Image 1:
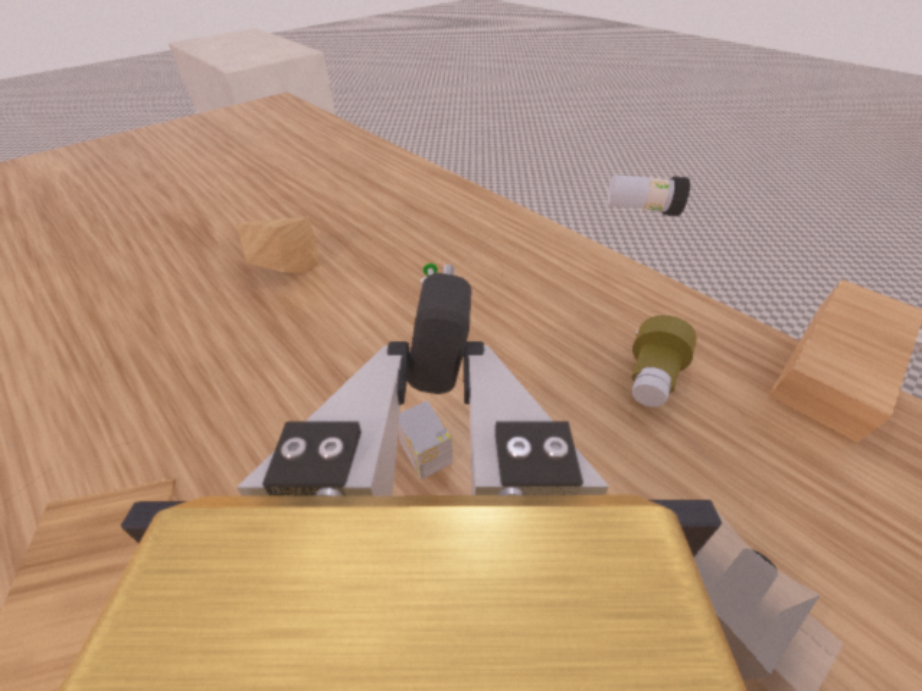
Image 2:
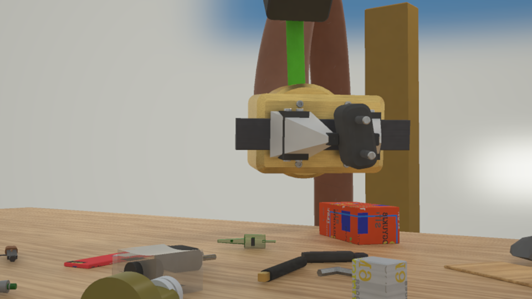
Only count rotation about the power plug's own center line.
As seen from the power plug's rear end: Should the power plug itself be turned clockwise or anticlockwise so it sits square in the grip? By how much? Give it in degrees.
Anticlockwise, 10 deg
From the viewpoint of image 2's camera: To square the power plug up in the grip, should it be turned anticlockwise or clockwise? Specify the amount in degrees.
Clockwise, 10 deg
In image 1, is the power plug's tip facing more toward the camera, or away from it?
Away
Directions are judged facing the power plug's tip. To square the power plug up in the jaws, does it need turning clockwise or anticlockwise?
Clockwise
